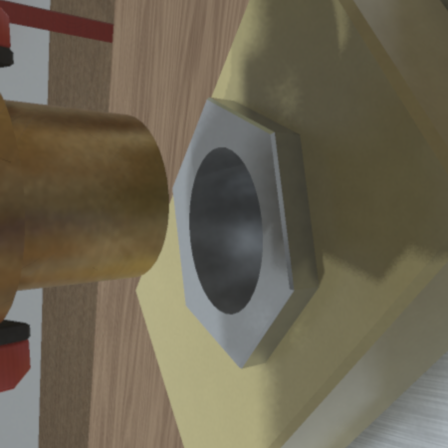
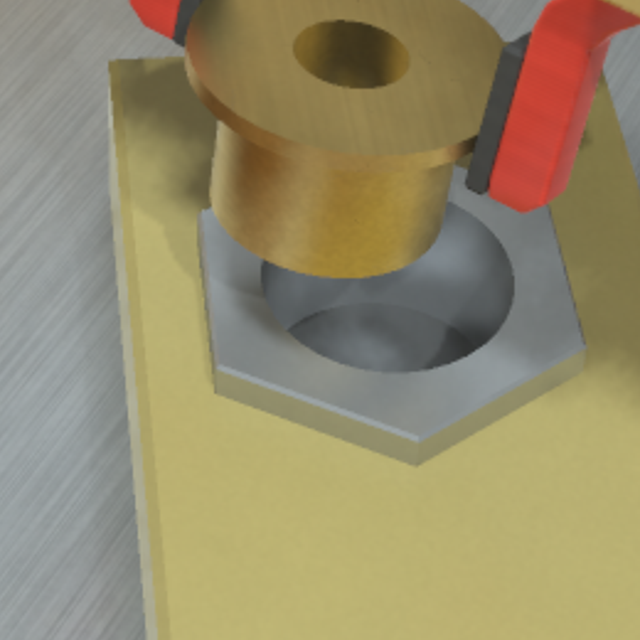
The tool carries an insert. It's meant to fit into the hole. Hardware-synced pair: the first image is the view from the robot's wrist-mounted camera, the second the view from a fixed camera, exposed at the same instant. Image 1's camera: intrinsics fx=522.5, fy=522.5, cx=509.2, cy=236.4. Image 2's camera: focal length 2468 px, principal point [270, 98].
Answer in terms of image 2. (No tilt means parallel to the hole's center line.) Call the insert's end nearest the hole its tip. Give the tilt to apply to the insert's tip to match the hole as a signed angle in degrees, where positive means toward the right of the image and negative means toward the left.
+4°
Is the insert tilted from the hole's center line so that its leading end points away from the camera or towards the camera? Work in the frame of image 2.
Towards
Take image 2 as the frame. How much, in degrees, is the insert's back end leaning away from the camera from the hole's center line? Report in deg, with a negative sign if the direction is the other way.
7
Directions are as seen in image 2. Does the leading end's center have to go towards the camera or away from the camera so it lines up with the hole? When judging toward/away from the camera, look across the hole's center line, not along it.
Away
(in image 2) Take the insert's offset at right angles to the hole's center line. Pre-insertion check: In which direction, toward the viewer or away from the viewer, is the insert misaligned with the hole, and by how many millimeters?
Toward the viewer, 1.2 mm
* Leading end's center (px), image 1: [125, 196]
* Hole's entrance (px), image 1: [222, 231]
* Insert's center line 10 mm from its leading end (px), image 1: [36, 196]
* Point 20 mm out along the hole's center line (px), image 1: [55, 238]
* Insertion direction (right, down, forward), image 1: [0.63, -0.05, 0.78]
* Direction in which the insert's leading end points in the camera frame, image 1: [0.51, -0.06, 0.86]
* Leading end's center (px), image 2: [326, 201]
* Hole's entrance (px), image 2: [387, 276]
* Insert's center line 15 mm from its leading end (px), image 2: [347, 78]
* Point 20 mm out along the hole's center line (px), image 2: [401, 134]
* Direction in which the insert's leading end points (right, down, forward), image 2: [-0.12, 0.80, 0.58]
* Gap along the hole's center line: 11.2 mm
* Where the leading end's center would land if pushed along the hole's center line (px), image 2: [321, 278]
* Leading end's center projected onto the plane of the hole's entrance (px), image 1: [209, 197]
